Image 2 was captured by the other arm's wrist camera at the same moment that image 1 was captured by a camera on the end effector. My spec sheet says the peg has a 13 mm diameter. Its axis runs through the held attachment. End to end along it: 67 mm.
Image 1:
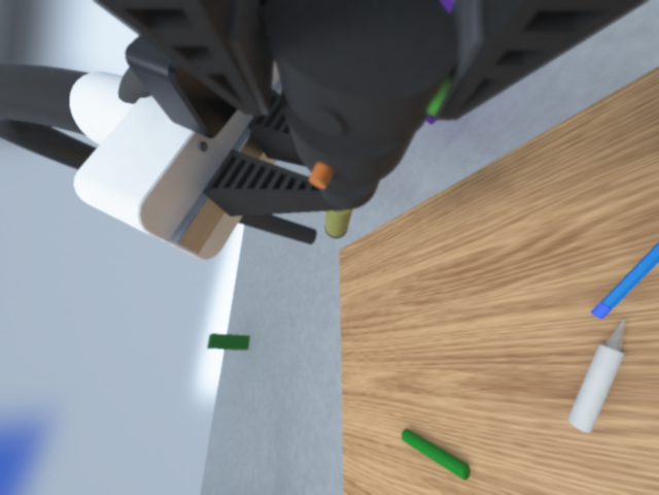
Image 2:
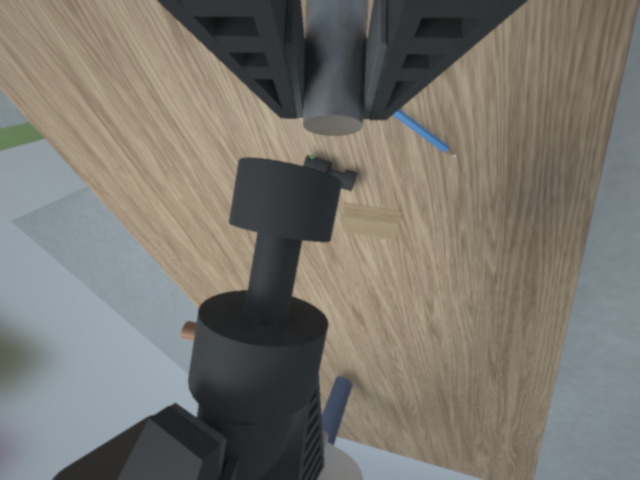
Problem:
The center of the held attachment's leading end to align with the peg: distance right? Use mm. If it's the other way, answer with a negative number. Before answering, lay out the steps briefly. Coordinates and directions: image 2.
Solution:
Leading end at x=292, y=172, peg at x=332, y=126
Gap along the axis ≈ 9.1 mm
Pushed straight on, it lands at x=292, y=133
Its miss has a component of 39.5 px left
Scale that way ≈ 4.38 px/mm
Offset = 39.5 / 4.38 = 9.0 mm
Answer: +9.0
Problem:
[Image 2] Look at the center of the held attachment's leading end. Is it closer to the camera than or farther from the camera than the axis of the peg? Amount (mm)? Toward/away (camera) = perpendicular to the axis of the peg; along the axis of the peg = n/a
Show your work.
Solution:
Image 2: leading end at x=292, y=172, peg at x=332, y=126
Image 1: leading end at x=347, y=180, peg at x=344, y=170
Let g be the gap along the axis, d the offset away from image 2's camera, and s the offset to the right in image 2
s ≈ -9.0 mm
In image 2 it looks 10.2 mm out along the axis: 0.95 g + 0.32 d + 0.03 s = 10.2
In image 1 it looks 1.9 mm across the axis (right is positive): 0.93 d + 0.37 s = 1.9
Solving: g = 9.1 mm, d = 5.6 mm
Answer: 5.6 mm farther
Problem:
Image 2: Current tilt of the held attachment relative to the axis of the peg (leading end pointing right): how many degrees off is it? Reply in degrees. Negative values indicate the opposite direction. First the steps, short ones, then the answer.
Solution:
Leading end at x=292, y=172
50 mm back along its center line: x=257, y=363
If it were straight, that would be at x=288, y=367
The difference has a component of 30.5 px left
At about 3.84 px/mm, that's 30.5 / 3.84 = 7.9 mm
Its rear end leans asin(7.9 / 50) = 9° that way, so its leading end points right
Answer: +9
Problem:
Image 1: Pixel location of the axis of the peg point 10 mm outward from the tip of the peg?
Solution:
x=346, y=157
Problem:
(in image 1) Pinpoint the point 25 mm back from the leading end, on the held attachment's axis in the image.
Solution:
x=350, y=151
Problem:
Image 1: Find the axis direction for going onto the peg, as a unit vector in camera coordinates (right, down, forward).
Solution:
[-0.03, 0.27, 0.96]
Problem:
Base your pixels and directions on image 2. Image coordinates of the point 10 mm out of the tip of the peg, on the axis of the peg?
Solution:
x=331, y=173
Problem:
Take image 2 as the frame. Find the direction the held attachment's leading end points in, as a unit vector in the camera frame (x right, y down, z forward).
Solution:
[0.19, -0.98, -0.10]
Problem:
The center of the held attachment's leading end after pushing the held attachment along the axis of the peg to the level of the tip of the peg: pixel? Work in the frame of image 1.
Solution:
x=345, y=191
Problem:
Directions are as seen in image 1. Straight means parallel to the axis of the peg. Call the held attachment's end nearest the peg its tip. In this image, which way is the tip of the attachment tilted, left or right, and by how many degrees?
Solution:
Right, 3 degrees
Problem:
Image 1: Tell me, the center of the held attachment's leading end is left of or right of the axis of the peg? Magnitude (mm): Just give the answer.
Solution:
2.0 mm right
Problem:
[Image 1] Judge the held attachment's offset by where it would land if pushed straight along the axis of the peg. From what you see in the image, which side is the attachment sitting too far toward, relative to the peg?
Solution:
The right
